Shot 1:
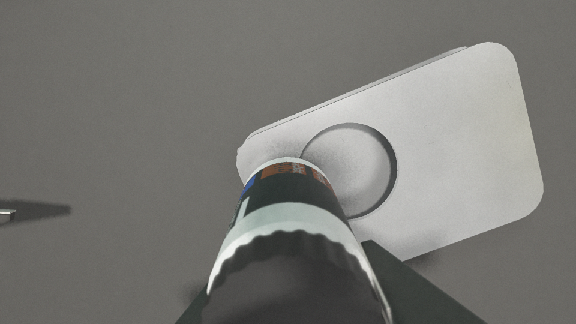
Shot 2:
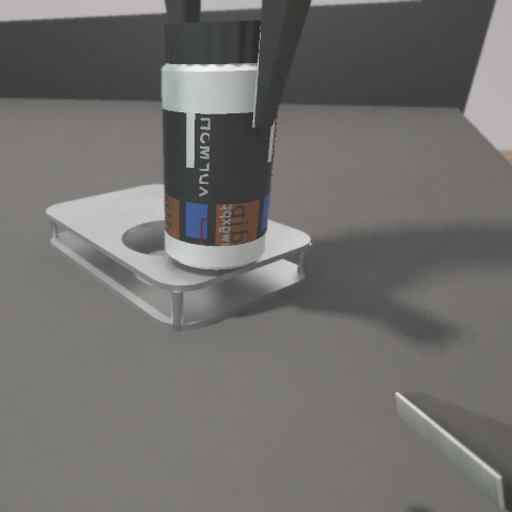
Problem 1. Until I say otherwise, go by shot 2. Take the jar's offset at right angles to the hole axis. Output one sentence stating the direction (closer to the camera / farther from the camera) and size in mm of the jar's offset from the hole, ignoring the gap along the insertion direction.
The jar is 24 mm closer to the camera.
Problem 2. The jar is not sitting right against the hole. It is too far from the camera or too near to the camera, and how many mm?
Too near to the camera, by 24 mm.
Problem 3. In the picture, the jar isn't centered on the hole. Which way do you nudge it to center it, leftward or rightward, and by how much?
Leftward, 20 mm
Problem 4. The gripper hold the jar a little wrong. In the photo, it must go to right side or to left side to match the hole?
Left side
